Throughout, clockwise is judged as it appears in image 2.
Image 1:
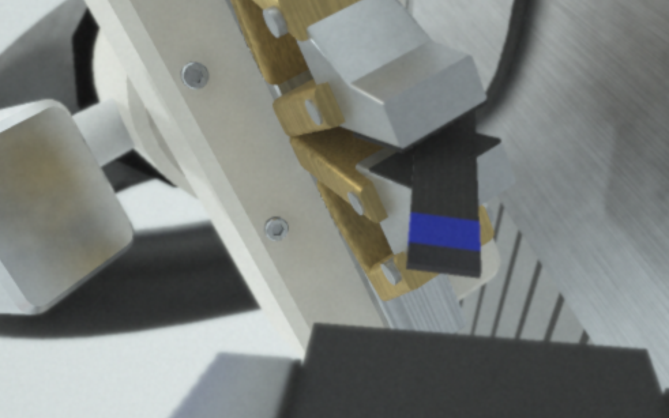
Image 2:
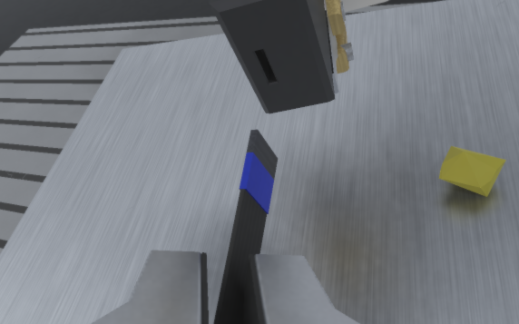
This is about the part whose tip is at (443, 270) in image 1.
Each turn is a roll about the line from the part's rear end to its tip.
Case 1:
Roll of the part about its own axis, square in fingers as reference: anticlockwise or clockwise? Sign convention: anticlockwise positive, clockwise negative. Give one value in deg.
30
